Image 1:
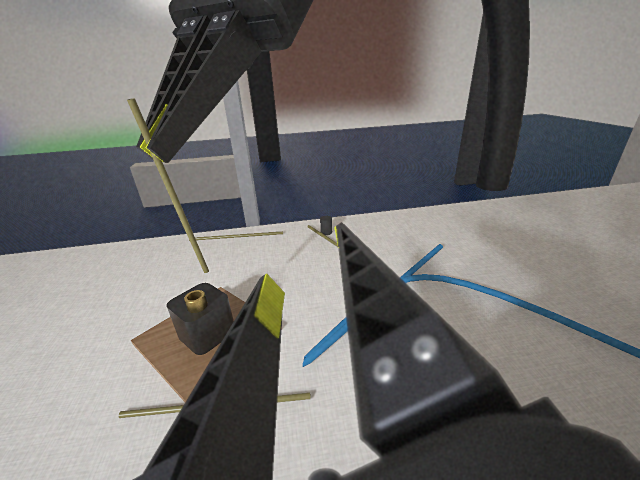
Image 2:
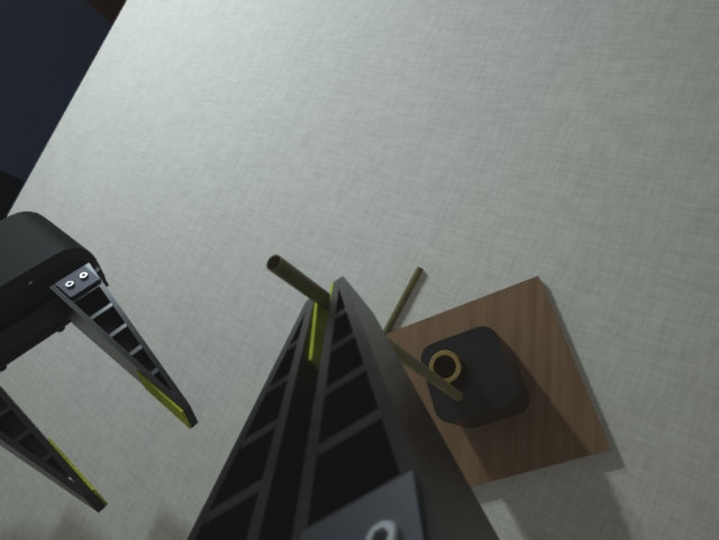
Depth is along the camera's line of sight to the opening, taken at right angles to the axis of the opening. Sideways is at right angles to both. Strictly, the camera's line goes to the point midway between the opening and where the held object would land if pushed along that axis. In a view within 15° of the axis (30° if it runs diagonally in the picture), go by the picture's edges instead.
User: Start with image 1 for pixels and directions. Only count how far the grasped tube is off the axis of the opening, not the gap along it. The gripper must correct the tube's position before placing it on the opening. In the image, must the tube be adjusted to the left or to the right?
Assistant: To the left
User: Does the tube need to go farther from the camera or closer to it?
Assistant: Closer to the camera, by 12 mm.
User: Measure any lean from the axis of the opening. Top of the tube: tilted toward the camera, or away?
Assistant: Toward
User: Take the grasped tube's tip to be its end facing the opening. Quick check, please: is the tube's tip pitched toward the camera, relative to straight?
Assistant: No
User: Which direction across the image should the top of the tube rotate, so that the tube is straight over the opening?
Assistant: Right
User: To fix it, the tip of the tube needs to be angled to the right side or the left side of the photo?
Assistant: It needs to be angled to the left side.
